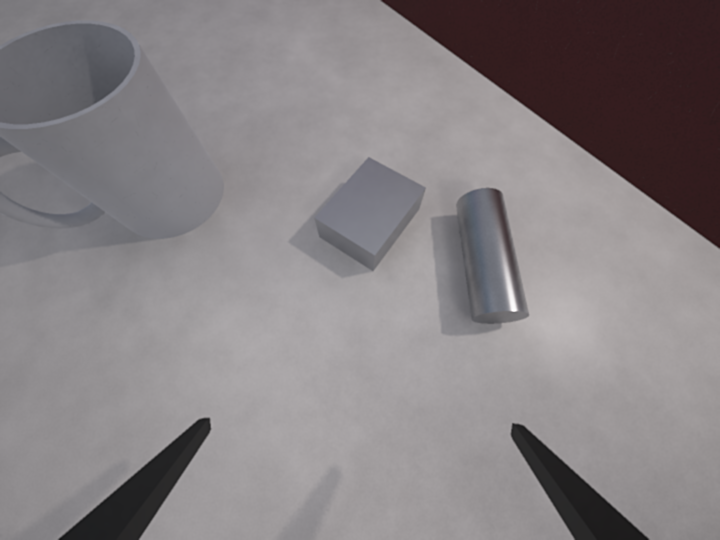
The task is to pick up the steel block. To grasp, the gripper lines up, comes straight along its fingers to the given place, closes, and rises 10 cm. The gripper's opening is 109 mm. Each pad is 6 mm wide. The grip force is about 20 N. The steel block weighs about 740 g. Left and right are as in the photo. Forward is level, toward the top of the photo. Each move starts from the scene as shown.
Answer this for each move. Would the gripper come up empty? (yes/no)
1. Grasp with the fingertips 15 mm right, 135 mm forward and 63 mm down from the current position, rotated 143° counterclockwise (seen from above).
no
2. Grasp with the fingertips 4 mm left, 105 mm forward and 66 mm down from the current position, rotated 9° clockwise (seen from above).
yes
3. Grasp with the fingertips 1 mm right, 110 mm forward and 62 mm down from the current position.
yes
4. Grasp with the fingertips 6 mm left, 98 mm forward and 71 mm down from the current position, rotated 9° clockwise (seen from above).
yes
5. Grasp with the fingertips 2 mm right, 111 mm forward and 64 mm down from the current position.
yes
